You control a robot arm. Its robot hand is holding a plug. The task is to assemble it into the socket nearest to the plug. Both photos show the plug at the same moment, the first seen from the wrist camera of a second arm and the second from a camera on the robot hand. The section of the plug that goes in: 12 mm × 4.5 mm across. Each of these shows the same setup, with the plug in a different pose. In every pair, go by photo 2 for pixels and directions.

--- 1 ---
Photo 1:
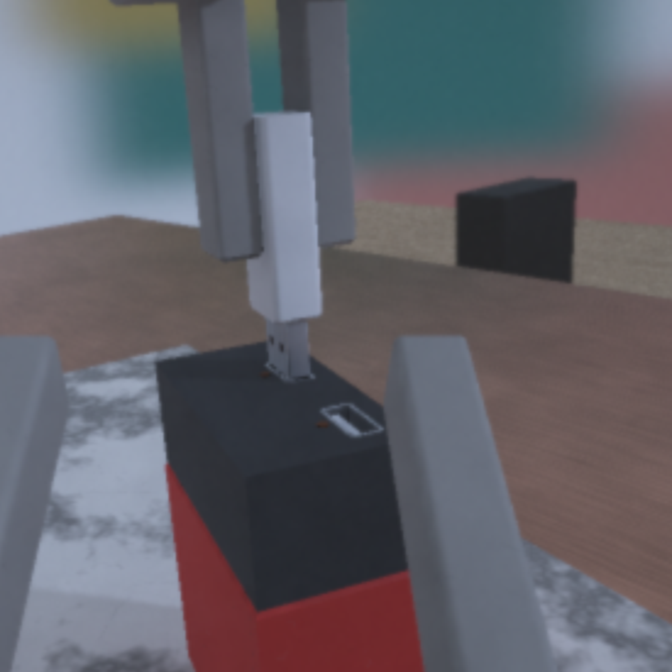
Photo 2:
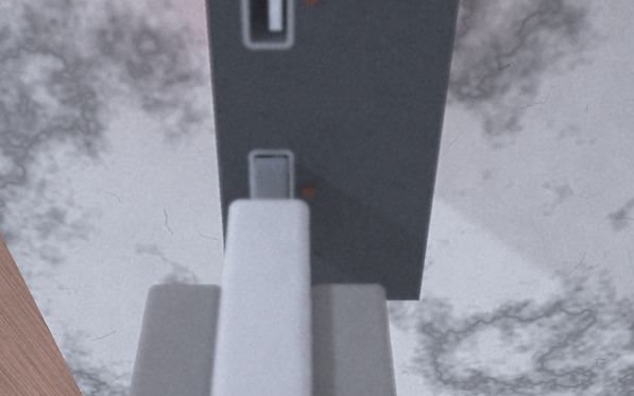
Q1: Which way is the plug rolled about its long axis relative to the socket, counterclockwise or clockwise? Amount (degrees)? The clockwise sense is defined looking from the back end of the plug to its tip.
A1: 0 deg

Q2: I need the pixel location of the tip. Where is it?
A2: [272, 192]

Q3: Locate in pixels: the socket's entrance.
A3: [272, 190]

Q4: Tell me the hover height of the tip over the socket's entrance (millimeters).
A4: 0.5

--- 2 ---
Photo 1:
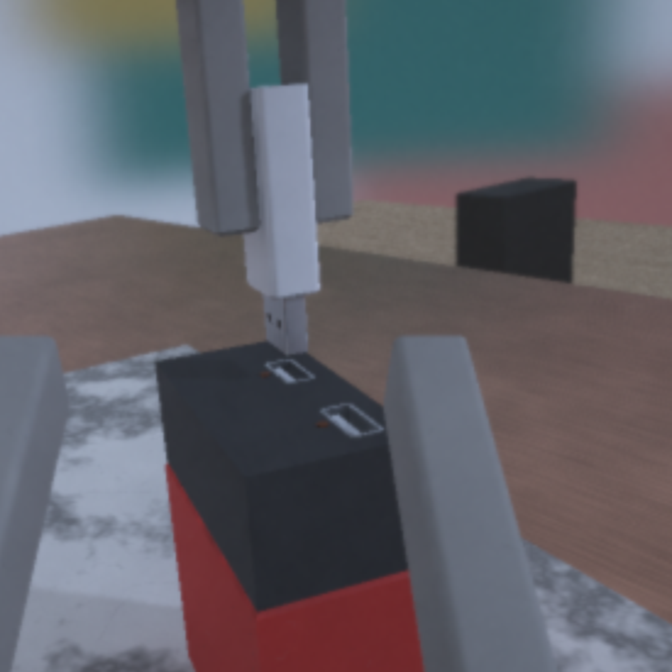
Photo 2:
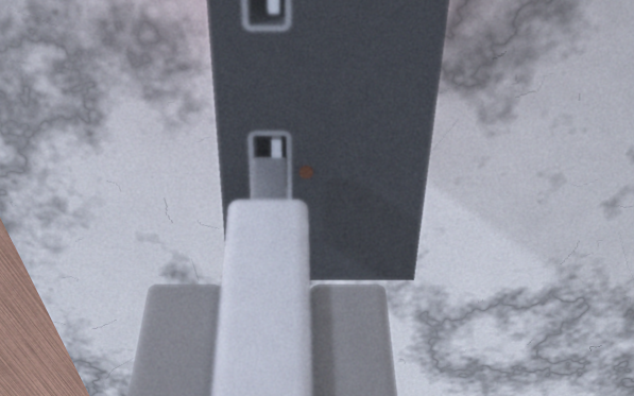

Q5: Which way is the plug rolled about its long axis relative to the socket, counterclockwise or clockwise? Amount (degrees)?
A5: 0 deg

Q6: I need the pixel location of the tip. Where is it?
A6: [270, 192]

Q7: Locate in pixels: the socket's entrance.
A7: [270, 171]

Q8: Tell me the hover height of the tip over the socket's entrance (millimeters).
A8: 5.3

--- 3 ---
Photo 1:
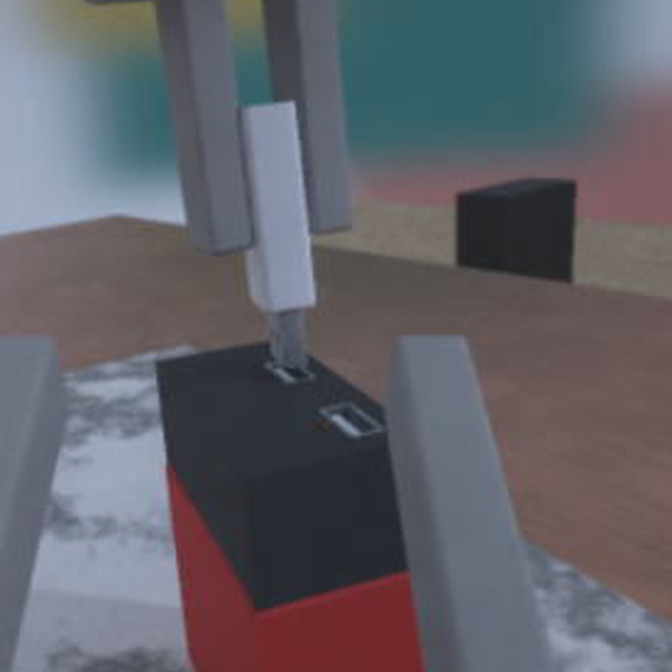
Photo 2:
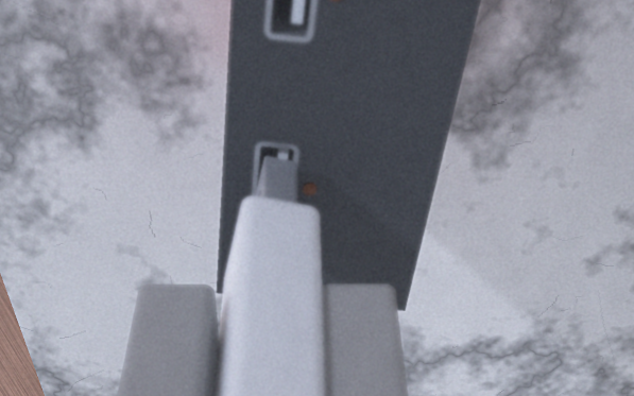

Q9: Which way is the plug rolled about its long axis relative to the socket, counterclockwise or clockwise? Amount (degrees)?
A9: 7 deg clockwise

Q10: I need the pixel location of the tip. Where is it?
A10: [272, 192]

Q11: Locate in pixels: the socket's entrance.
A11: [273, 184]

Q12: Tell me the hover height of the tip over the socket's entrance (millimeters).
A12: 2.2

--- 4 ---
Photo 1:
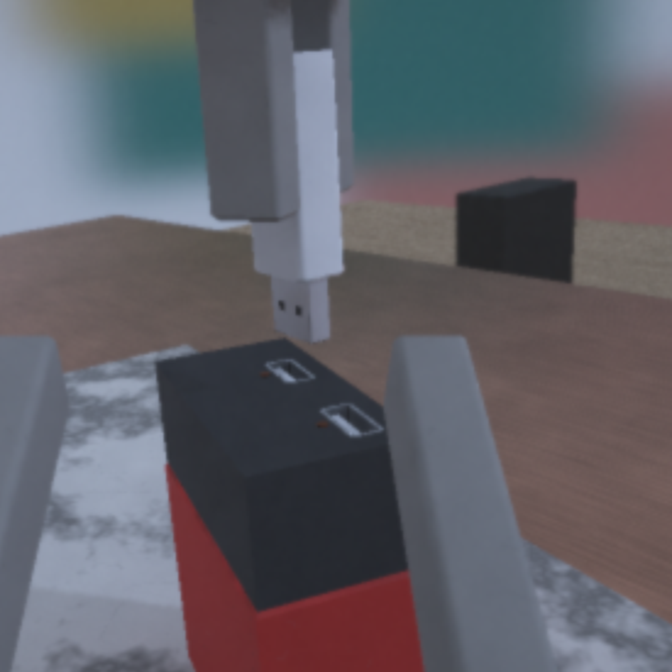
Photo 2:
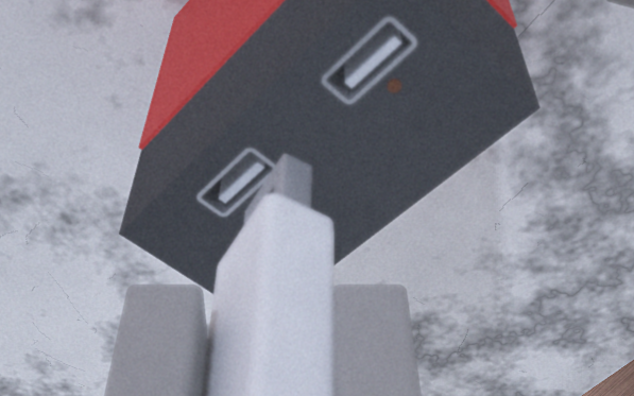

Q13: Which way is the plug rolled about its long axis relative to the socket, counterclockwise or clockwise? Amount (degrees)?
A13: 13 deg counterclockwise

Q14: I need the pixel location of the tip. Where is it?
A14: [277, 189]

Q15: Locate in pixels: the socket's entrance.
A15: [236, 183]

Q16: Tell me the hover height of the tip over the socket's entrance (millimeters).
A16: 10.3
